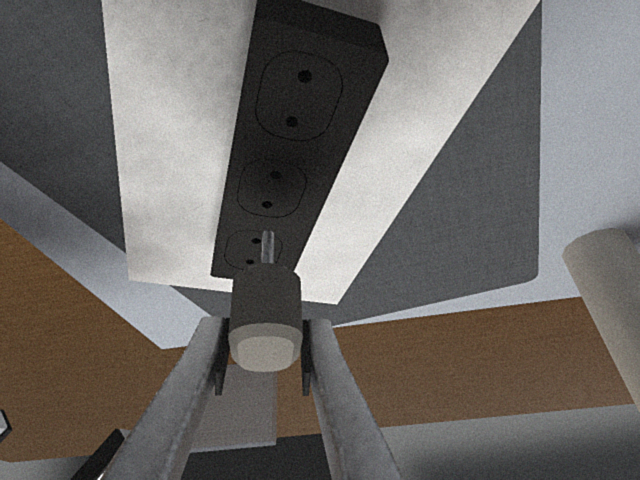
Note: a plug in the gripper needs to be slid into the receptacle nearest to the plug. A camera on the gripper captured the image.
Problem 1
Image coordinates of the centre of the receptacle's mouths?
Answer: (271, 190)

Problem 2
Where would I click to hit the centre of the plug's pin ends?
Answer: (267, 246)

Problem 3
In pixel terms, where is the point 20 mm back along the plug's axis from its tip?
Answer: (267, 291)

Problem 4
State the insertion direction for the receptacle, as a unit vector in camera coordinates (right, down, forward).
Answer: [-0.04, -0.79, 0.62]

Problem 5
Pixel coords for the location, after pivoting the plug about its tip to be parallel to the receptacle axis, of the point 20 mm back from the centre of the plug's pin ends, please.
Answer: (266, 289)

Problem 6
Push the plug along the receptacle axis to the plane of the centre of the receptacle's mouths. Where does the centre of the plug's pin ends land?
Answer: (270, 191)

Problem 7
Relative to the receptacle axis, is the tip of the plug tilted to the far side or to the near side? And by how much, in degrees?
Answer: 2 degrees to the near side

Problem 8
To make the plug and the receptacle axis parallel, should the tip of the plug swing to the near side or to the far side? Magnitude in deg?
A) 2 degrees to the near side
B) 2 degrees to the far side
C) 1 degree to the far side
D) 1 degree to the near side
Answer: B

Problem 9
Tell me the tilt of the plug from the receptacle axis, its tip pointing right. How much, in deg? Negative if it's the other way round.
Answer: -1

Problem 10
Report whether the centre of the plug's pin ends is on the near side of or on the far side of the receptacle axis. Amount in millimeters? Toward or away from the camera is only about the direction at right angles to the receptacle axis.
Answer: 0.8 mm to the far side

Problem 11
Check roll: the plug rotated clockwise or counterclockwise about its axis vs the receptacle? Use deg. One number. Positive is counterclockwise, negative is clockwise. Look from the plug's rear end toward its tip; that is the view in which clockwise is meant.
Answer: +11

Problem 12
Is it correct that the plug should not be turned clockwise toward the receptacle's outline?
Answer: No
